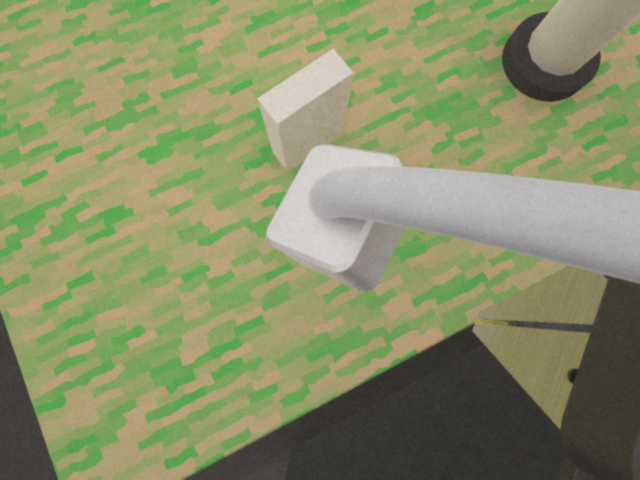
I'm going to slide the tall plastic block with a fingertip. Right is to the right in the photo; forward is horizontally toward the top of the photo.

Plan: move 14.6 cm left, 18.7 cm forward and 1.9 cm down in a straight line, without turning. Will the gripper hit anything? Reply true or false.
false
